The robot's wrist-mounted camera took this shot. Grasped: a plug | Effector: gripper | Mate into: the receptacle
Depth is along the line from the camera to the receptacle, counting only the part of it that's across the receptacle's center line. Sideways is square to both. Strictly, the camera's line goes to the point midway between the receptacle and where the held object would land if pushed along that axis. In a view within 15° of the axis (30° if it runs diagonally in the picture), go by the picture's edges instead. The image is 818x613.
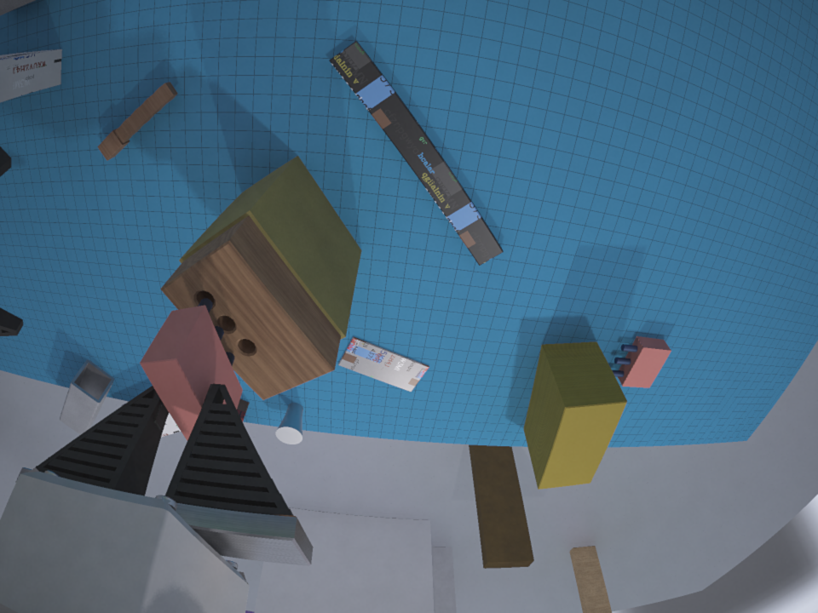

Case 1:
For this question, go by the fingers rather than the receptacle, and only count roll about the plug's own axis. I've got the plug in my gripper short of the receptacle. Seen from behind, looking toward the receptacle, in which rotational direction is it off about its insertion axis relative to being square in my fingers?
Counter-clockwise
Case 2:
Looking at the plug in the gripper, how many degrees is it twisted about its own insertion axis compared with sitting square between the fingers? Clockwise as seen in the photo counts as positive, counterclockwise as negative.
-7.0°
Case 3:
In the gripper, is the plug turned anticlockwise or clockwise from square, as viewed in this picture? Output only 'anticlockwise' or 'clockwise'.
anticlockwise
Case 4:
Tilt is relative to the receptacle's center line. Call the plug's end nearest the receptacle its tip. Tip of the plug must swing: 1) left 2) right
2
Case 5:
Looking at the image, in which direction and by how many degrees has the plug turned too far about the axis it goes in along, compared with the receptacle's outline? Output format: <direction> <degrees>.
clockwise 21.9
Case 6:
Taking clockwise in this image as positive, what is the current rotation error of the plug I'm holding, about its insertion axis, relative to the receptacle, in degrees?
+21.9°
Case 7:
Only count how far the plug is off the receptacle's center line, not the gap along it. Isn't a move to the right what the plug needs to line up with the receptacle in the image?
Yes
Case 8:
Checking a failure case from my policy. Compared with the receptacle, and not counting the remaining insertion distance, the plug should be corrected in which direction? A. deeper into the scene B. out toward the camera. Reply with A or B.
B
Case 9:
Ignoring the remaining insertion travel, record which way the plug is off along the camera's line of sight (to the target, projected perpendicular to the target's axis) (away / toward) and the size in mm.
Away, 3.5 mm
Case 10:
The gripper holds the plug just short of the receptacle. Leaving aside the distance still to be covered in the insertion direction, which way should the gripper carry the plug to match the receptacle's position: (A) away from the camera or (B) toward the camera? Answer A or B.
B
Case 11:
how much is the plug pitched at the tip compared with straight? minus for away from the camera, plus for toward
-2.6°
